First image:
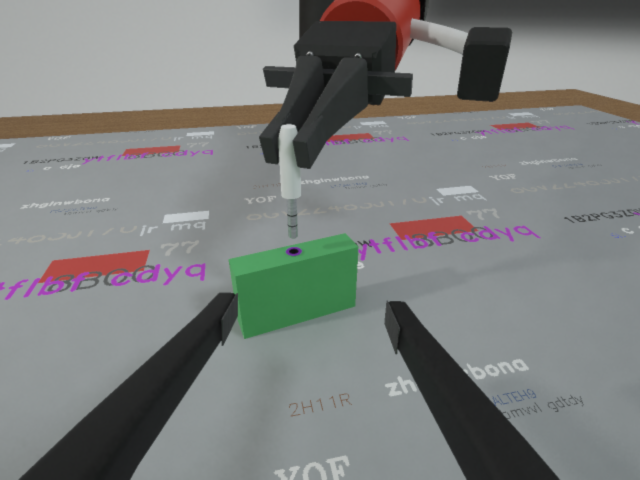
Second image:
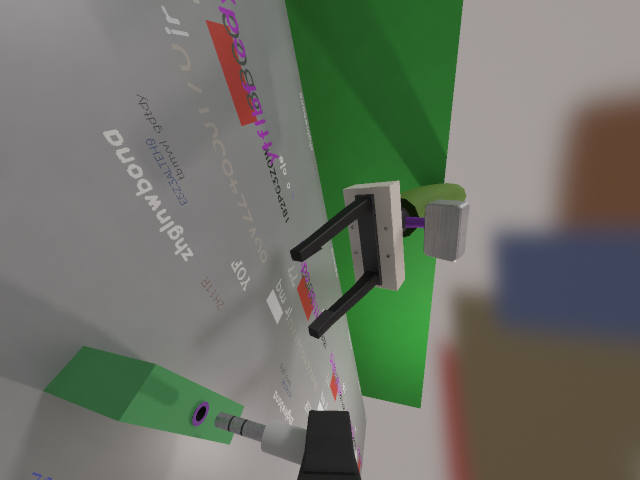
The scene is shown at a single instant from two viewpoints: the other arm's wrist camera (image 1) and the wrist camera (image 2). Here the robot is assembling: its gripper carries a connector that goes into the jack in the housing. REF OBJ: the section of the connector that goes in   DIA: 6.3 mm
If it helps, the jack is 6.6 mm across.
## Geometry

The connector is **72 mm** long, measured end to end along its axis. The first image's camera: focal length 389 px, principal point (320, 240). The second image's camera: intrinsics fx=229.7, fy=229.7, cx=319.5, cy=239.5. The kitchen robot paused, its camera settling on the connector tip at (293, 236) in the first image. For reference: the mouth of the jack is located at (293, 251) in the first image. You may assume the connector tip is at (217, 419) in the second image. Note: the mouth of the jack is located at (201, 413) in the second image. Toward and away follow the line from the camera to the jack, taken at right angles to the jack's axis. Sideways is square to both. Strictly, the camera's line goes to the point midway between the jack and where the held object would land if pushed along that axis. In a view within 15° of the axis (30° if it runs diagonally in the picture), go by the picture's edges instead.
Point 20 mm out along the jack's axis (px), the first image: (292, 225)
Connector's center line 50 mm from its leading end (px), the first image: (290, 163)
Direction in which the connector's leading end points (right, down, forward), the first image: [0.00, 0.85, 0.52]
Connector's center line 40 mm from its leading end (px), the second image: (287, 441)
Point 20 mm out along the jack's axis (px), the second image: (231, 423)
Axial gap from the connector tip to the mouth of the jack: 11.2 mm
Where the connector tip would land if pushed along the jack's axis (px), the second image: (201, 413)
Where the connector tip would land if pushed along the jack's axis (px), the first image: (293, 251)
